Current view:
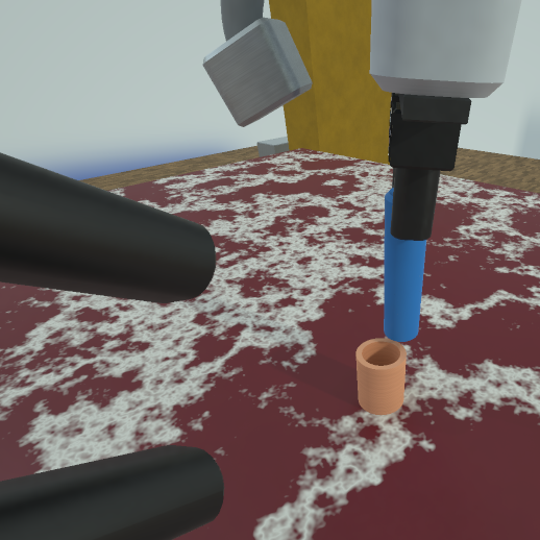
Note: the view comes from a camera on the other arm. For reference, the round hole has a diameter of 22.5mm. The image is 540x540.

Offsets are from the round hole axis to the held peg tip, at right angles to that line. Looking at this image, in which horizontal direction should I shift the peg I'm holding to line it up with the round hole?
To the left.
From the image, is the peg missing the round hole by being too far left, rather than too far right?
No
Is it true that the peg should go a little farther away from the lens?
No
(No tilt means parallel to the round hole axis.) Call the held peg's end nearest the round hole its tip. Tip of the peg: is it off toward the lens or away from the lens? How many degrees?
Away from the lens, 4°
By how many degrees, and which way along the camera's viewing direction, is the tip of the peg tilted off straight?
4° away from the camera
